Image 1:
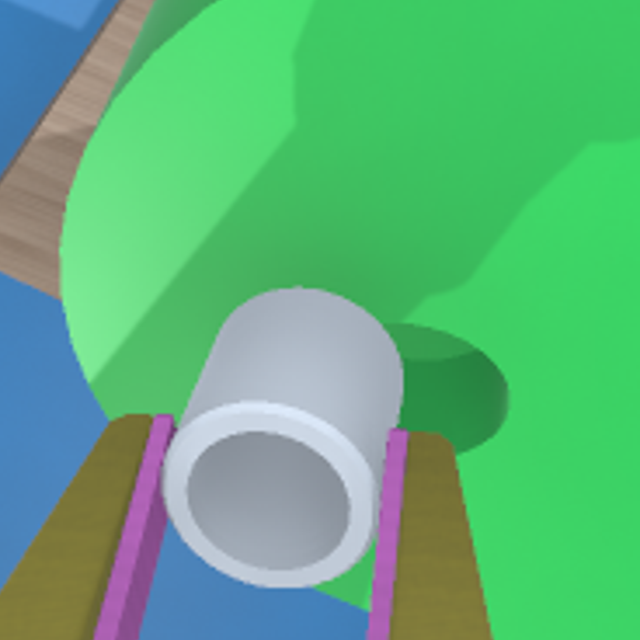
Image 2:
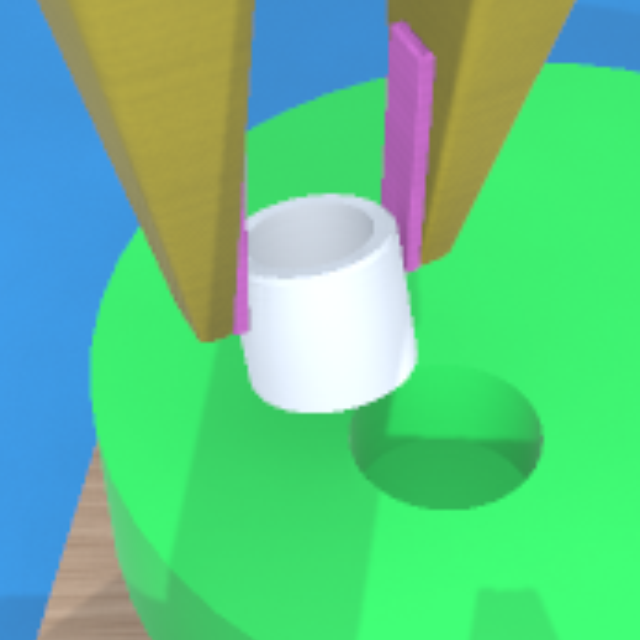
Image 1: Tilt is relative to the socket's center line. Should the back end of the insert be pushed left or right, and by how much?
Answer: Right, 3.5°
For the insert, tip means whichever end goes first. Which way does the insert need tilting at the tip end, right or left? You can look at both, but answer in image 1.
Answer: Left
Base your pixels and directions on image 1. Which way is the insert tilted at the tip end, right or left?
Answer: Right
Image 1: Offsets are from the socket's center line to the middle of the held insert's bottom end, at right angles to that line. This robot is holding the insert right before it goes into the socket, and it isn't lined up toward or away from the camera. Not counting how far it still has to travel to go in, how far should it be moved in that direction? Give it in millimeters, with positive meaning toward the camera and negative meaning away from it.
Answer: -9.8 mm
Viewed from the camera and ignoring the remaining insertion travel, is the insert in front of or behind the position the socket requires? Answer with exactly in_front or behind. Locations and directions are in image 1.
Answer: in_front
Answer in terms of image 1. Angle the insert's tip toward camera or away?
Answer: toward
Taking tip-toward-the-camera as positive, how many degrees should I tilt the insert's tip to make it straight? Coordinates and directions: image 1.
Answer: 14.5 degrees
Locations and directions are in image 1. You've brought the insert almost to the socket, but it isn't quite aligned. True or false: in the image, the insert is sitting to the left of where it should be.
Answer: True
